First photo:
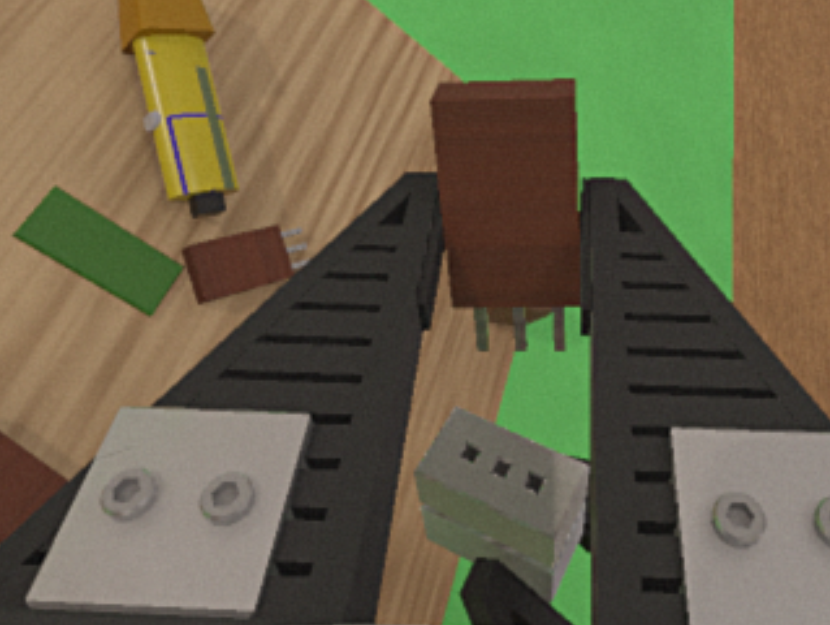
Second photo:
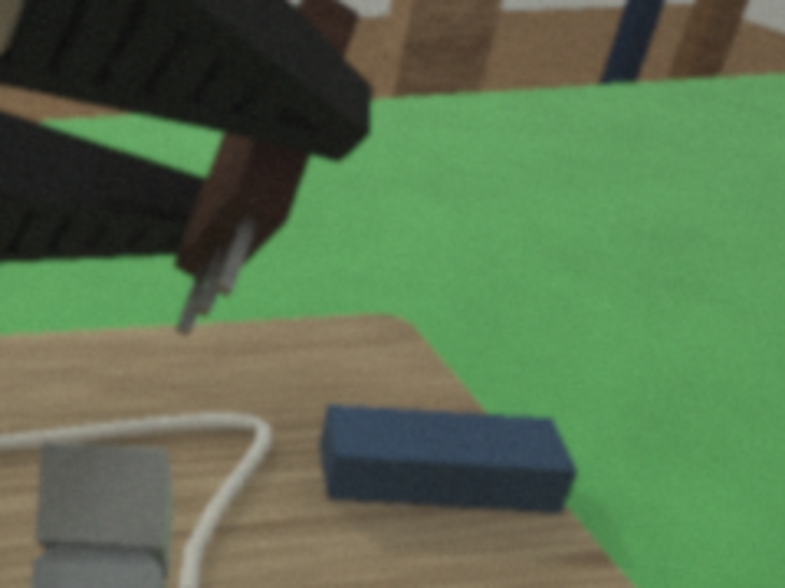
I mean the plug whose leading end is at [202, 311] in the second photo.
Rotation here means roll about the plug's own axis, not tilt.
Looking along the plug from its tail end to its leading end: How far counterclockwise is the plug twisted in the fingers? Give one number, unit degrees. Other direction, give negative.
0
